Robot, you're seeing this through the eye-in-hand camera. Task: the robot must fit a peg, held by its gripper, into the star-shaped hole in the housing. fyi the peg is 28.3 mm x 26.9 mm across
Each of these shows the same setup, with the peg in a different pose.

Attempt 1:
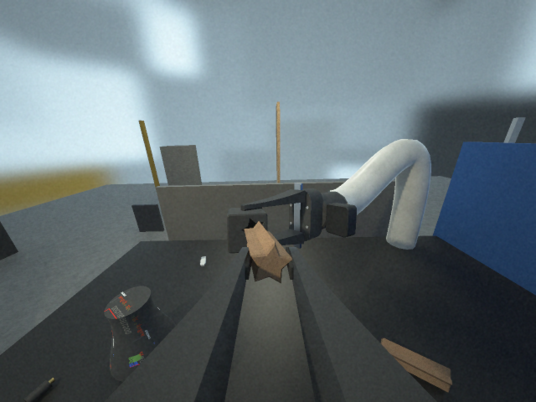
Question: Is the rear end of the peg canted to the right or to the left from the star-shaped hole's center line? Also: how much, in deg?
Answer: right, 2°
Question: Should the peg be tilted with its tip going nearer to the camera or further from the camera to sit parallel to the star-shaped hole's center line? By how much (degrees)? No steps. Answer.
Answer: nearer, 4°
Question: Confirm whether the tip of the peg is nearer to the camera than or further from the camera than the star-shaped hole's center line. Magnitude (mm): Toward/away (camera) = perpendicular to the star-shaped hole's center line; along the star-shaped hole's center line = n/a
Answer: nearer, 3.1 mm
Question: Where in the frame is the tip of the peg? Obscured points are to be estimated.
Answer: (256, 234)

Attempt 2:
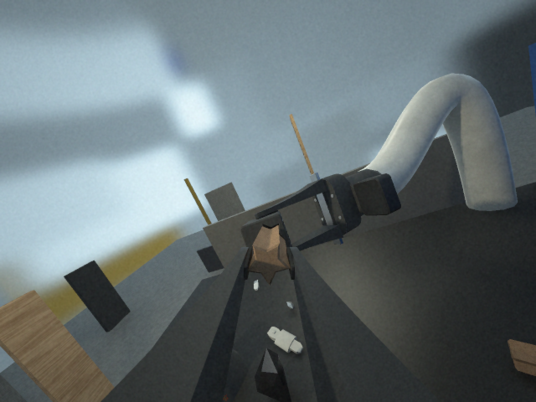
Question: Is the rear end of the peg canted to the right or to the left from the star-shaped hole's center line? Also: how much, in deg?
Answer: 0°
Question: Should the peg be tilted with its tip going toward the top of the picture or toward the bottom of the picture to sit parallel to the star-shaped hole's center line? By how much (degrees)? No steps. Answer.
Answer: 0°
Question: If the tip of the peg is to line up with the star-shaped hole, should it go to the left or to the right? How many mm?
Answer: left, 0.2 mm
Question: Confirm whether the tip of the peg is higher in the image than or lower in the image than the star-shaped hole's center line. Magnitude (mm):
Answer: higher, 0.1 mm
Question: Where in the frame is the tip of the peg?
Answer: (271, 236)

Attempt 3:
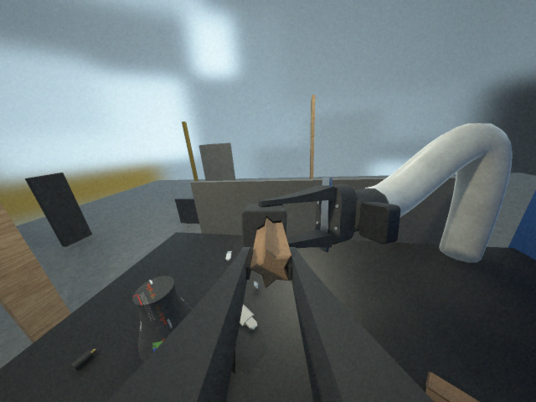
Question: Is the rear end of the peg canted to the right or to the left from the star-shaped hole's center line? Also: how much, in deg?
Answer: 0°
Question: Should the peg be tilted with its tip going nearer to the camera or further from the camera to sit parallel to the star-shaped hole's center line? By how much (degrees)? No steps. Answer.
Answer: 0°
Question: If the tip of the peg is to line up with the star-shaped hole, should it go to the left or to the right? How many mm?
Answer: 0.0 mm
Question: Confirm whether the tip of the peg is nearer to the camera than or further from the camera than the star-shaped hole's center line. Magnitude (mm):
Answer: 0.0 mm
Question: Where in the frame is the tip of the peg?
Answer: (270, 230)

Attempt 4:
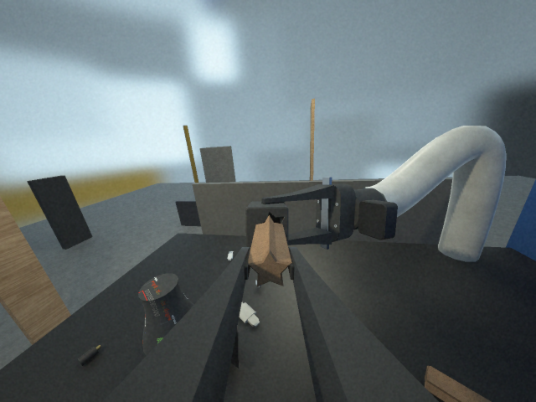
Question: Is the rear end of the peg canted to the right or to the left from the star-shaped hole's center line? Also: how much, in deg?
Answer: 0°
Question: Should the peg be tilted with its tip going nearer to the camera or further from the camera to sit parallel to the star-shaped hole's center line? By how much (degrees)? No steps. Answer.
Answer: further, 3°
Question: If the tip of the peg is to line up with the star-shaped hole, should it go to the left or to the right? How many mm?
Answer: right, 4.8 mm
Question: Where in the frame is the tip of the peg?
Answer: (269, 228)

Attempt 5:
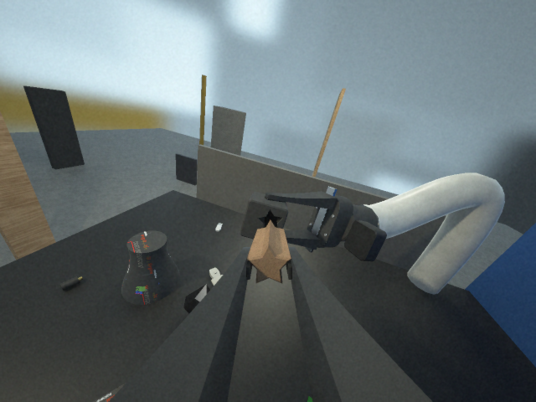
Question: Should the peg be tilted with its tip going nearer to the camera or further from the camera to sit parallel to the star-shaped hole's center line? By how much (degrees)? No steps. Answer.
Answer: nearer, 10°
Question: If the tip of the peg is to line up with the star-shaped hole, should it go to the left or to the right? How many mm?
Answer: left, 1.0 mm
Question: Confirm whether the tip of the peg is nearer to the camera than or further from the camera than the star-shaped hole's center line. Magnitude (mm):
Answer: further, 3.2 mm
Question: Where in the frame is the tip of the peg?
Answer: (270, 233)

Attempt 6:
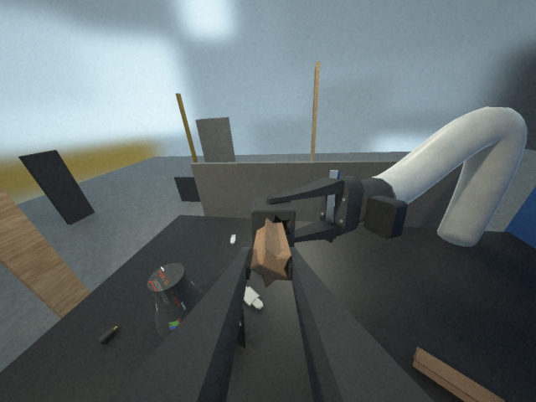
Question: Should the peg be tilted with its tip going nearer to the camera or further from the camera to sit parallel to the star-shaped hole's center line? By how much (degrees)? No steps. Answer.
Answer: nearer, 8°
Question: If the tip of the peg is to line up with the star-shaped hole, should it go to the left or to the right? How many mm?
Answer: right, 9.9 mm
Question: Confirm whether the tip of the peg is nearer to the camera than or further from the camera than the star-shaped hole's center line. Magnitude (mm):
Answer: nearer, 1.6 mm
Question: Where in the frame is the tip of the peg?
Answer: (270, 230)

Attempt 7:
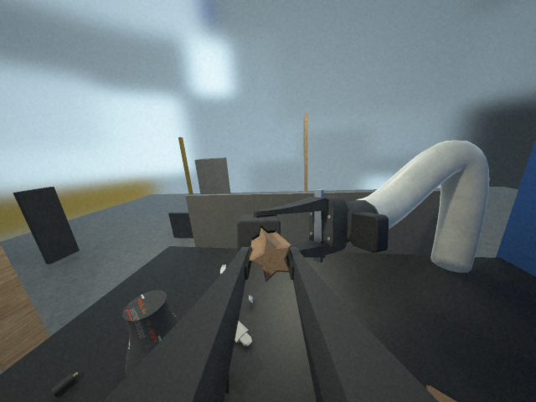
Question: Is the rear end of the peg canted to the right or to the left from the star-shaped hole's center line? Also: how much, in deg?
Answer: right, 3°
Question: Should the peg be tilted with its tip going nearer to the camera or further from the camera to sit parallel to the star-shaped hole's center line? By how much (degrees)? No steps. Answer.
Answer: nearer, 8°
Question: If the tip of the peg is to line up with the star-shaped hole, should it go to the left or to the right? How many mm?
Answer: 0.0 mm
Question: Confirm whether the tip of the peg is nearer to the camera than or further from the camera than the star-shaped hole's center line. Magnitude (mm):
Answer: nearer, 0.2 mm
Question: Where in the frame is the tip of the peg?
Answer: (265, 240)
